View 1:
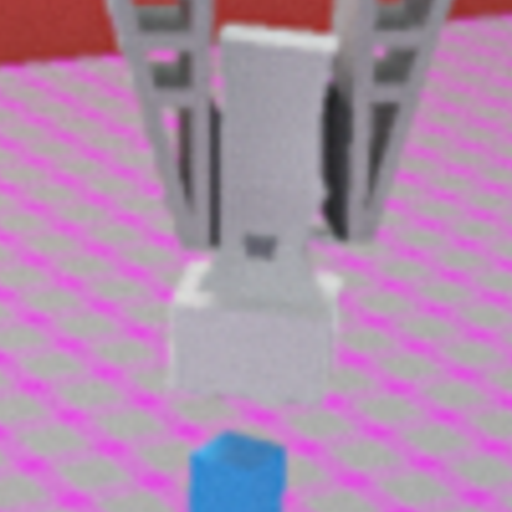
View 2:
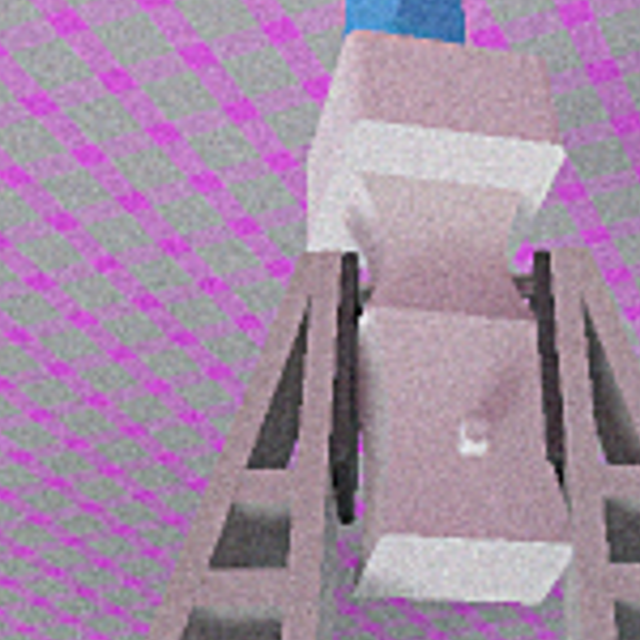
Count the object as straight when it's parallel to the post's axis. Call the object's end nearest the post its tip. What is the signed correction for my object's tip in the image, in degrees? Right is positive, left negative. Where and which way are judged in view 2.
3°
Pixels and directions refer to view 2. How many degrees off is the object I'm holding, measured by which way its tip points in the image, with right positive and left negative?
-3°
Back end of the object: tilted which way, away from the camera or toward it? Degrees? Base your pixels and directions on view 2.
Toward the camera, 3°
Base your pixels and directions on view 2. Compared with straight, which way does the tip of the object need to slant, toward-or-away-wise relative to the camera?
Toward the camera
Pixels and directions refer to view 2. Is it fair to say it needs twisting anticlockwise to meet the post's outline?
No
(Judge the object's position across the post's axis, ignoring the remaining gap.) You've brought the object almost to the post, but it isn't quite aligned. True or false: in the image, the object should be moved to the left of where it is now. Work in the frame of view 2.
True
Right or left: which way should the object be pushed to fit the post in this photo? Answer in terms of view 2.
It should be pushed to the left.
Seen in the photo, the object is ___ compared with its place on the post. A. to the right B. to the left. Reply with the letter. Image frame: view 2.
A
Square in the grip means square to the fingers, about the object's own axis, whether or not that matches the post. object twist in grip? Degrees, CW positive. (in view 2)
+16°
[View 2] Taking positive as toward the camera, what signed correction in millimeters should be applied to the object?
-2.2 mm
